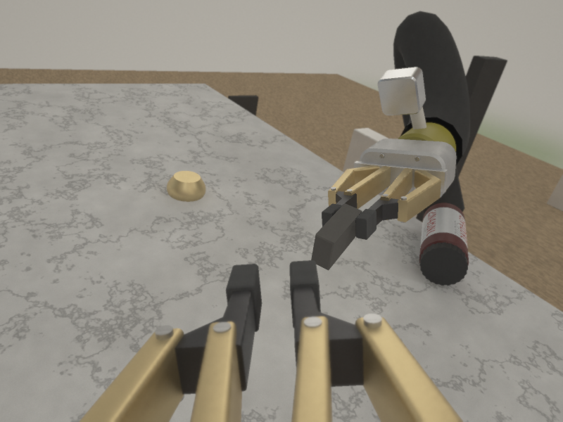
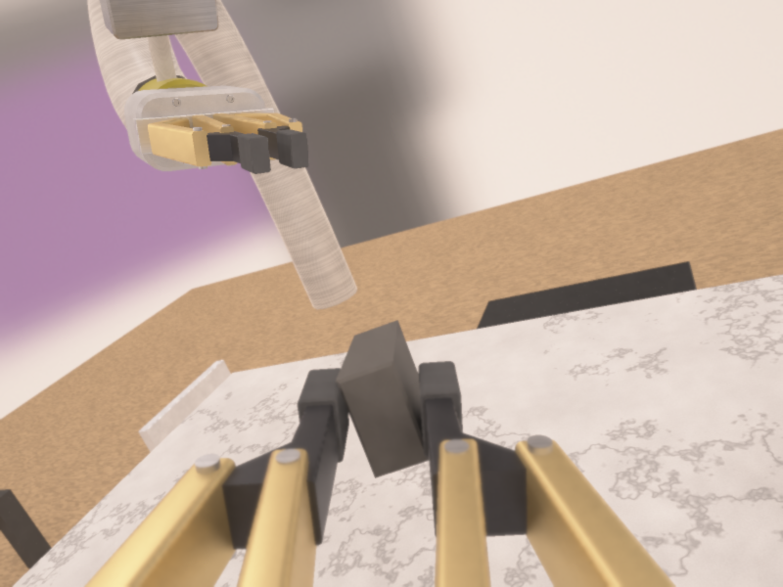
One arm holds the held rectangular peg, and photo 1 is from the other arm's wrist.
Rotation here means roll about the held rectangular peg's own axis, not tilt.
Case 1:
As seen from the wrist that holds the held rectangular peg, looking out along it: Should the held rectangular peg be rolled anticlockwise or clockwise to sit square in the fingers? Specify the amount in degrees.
clockwise, 16°

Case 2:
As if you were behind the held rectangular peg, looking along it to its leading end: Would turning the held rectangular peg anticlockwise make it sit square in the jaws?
no

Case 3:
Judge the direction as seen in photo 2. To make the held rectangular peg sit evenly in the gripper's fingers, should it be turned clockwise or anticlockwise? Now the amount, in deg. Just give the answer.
clockwise, 16°

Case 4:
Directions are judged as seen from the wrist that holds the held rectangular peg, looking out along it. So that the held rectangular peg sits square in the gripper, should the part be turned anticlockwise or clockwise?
clockwise

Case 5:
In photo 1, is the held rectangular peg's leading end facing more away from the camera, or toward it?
toward
